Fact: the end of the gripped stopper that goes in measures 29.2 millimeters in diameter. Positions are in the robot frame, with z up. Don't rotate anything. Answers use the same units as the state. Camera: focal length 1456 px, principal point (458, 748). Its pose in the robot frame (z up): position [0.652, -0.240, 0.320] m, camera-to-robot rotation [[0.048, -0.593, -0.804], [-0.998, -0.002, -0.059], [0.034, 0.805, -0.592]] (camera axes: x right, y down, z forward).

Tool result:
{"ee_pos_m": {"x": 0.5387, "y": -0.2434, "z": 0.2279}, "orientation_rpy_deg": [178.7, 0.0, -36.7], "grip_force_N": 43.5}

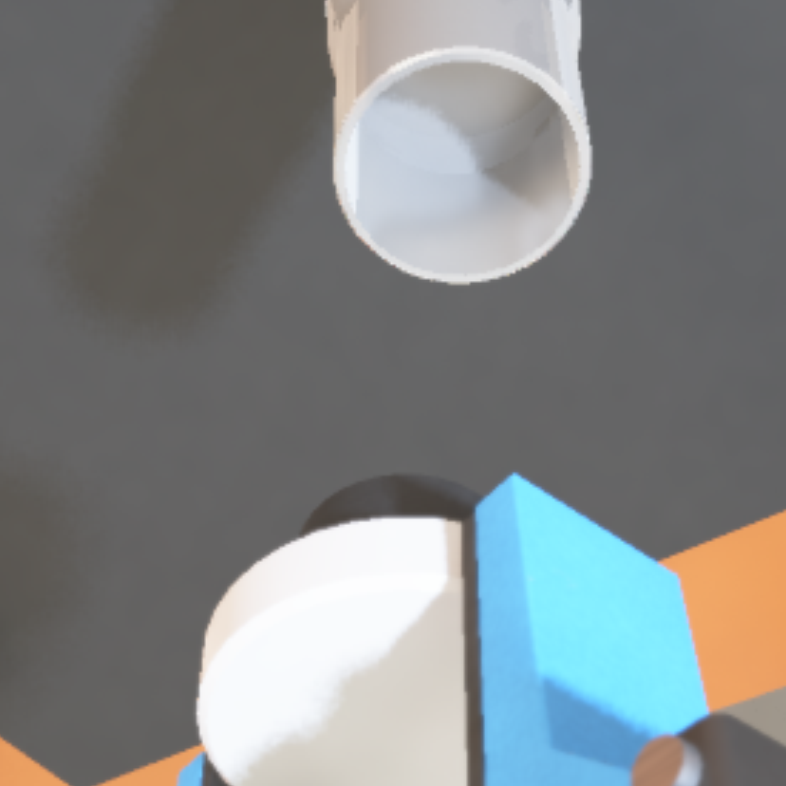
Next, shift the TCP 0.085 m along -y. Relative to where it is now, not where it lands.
{"x": 0.0000, "y": -0.0850, "z": 0.0000}

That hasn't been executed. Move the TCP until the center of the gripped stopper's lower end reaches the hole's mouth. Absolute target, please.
{"x": 0.5497, "y": -0.2510, "z": 0.1722}
